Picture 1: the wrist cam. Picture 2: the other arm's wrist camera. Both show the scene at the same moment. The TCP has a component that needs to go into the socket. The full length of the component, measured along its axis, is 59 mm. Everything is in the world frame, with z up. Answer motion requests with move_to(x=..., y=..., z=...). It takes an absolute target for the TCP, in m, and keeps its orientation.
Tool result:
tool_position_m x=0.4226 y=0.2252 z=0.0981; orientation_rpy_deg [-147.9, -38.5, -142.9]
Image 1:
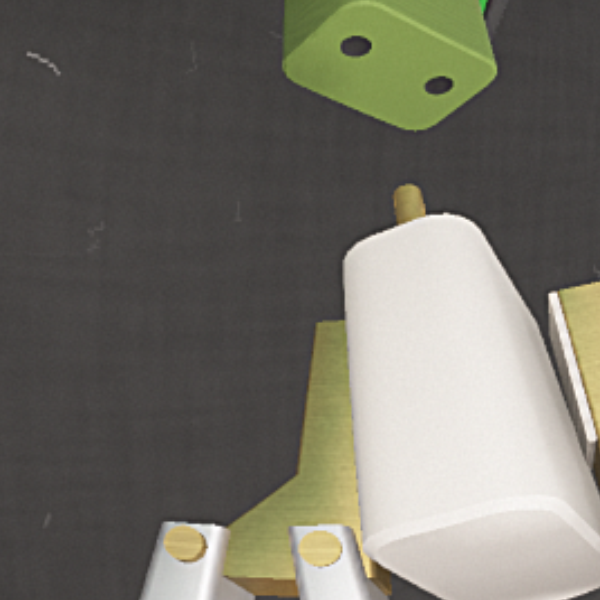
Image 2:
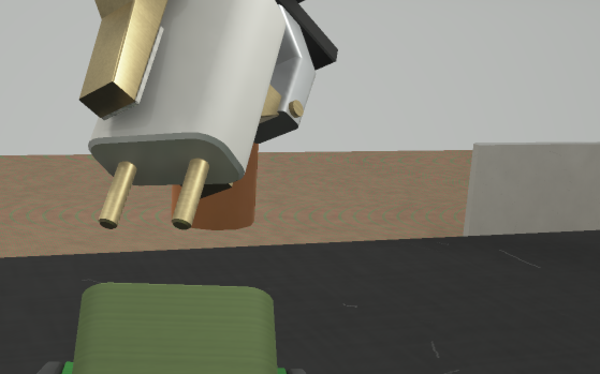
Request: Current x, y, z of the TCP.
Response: x=0.4226 y=0.2252 z=0.0981
